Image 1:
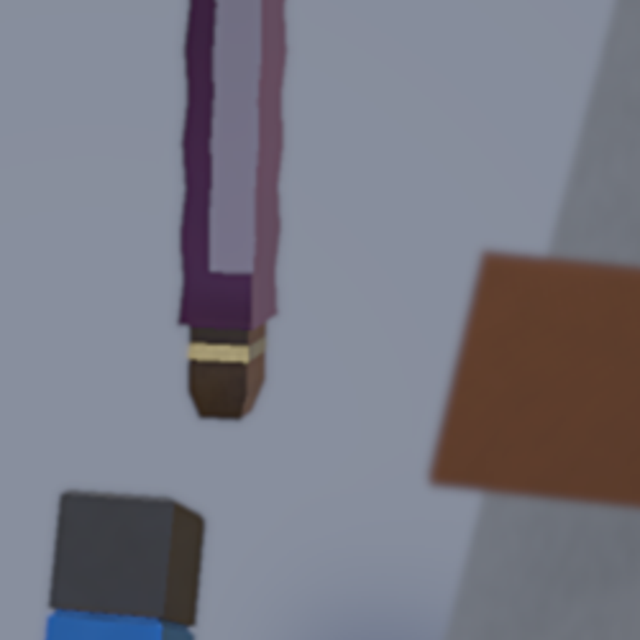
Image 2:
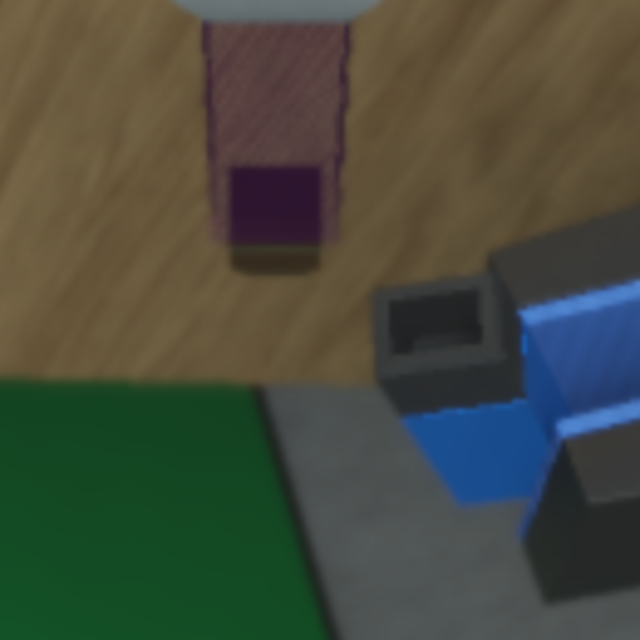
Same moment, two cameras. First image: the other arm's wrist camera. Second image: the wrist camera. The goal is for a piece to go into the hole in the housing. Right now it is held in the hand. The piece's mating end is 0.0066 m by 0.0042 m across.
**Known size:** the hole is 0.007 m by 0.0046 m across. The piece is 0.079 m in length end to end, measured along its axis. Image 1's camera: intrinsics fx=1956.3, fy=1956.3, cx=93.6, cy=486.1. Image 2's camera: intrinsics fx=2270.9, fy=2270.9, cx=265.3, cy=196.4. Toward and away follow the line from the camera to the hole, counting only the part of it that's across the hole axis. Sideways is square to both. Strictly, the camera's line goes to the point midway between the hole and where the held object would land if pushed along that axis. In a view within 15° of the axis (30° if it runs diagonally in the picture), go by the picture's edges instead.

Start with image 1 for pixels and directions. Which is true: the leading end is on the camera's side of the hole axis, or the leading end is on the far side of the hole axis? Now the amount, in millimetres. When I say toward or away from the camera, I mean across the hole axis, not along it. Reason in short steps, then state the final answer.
Image 1: leading end at (226, 415), hole at (135, 500)
Image 2: leading end at (275, 257), hole at (435, 321)
Let g be the gap along the axis, d the offset away from image 1's camera, and s the offset to the right in image 1
s ≈ 5.5 mm
In image 1 it looks 6.6 mm out along the axis: 1.0 g - 0.1 d = 6.6
In image 2 it looks -7.7 mm across the axis (right is positive): -0.98 d + 0.2 s = -7.7
Solving: g = 7.5 mm, d = 9.0 mm
Answer: far side, 9.0 mm
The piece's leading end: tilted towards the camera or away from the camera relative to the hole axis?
away
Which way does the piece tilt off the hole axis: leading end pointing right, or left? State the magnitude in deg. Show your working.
Leading end at (226, 415)
20 mm back along its center line: (234, 125)
If it were straight, that would be at (252, 137)
The difference has a component of 20.2 px left
At about 14.41 px/mm, that's 20.2 / 14.41 = 1.4 mm
Its tail end leans asin(1.4 / 20) = 4° that way, so its leading end points right
Answer: right, 4°
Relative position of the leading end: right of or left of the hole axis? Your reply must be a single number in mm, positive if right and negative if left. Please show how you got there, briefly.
Leading end at (226, 415), hole at (135, 500)
Gap along the axis ≈ 7.5 mm
Pushed straight in, it lands at (216, 521)
Its miss has a component of 82.0 px right
Scale that way ≈ 14.85 px/mm
Offset = 82.0 / 14.85 = 5.5 mm
Answer: 5.5
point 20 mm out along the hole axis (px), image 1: (165, 201)
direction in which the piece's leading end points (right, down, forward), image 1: [-0.01, 0.98, 0.21]
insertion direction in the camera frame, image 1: [-0.10, 0.99, -0.10]
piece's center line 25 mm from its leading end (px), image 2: (276, 69)
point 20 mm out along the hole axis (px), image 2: (358, 192)
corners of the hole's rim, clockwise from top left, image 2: (389, 301), (479, 287), (482, 342), (390, 356)
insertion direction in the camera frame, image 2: [0.32, 0.48, 0.82]
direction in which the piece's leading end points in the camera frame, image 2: [0.00, 0.51, 0.86]
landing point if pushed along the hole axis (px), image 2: (305, 302)
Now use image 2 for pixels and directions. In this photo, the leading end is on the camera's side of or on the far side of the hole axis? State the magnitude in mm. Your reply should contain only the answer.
far side, 7.6 mm
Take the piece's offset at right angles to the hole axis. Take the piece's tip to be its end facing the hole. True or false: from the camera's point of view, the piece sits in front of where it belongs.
False
